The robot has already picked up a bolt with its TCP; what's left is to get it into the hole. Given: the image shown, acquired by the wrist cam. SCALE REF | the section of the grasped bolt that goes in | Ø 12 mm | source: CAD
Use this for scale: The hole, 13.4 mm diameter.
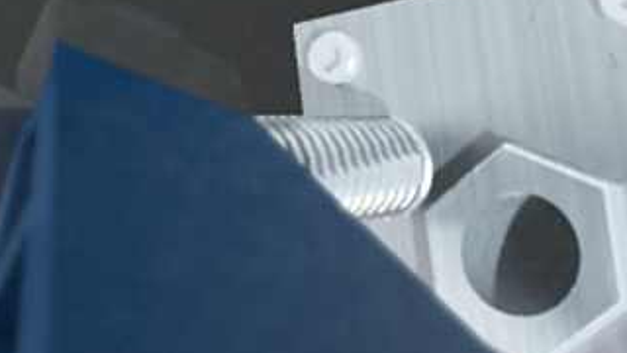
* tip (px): (387, 166)
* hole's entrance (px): (519, 254)
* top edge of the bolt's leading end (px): (386, 116)
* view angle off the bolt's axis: 30.7 degrees
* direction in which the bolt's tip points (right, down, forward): [0.68, 0.02, 0.73]
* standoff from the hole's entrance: 2.7 mm
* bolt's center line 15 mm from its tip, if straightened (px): (320, 162)
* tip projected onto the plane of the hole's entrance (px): (398, 167)

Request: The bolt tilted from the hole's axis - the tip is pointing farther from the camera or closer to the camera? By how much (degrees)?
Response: closer, 3.1 degrees

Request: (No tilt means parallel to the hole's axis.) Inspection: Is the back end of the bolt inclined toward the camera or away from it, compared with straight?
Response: The back end is inclined 3.1° away from the camera.

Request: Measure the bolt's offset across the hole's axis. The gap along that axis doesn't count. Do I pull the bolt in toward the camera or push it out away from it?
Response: Pull it in toward the camera, 14.2 mm.

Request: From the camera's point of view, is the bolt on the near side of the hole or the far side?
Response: The far side.
